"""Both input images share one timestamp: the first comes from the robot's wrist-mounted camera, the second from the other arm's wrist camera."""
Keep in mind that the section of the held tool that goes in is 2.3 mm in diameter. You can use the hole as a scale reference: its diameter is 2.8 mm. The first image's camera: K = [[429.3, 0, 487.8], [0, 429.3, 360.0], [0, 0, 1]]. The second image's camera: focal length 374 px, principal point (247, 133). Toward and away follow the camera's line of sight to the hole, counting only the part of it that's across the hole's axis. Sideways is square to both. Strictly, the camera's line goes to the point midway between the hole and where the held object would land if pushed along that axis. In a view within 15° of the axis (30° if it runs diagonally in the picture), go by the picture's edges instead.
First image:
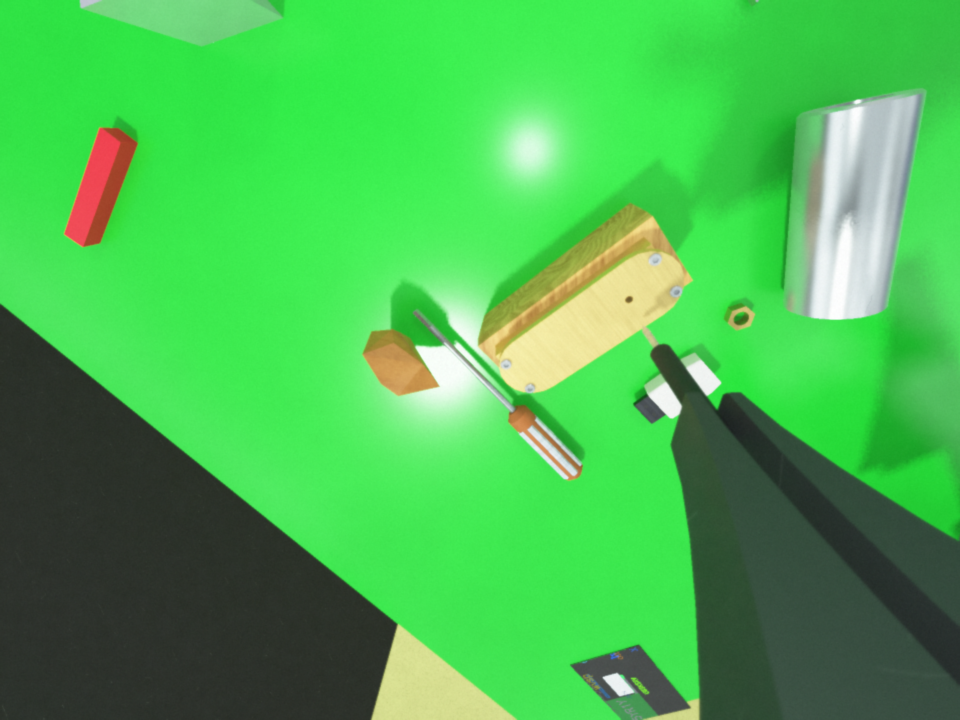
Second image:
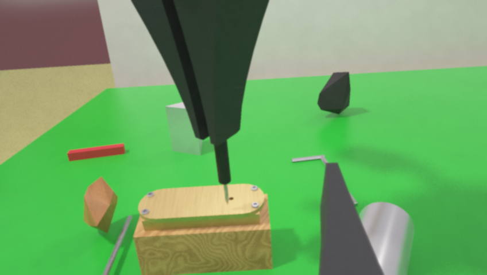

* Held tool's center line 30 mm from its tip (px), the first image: (677, 376)
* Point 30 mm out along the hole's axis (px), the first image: (659, 344)
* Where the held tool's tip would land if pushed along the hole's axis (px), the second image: (228, 209)
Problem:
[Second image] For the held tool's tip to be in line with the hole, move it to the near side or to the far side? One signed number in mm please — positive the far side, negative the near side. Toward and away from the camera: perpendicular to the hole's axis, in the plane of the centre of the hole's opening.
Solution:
+9.2
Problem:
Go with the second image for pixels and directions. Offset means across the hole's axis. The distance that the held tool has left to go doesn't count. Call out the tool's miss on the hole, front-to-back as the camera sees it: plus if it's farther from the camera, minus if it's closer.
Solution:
-9.2 mm
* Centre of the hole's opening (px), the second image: (231, 198)
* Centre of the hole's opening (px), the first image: (629, 299)
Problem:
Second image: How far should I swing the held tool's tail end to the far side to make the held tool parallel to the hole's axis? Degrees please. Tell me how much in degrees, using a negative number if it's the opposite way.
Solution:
+1
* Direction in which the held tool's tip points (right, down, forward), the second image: [0.06, 0.84, 0.54]
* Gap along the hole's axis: 4.0 mm
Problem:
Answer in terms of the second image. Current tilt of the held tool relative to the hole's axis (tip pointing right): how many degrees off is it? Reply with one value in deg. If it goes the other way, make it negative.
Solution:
0
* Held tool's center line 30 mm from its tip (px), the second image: (222, 161)
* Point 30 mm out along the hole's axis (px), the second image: (226, 156)
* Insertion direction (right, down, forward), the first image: [-0.01, -0.54, 0.84]
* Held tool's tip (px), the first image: (642, 325)
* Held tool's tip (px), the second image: (227, 204)
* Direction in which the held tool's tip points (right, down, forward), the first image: [-0.04, -0.55, 0.83]
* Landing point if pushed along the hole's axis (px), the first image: (638, 320)
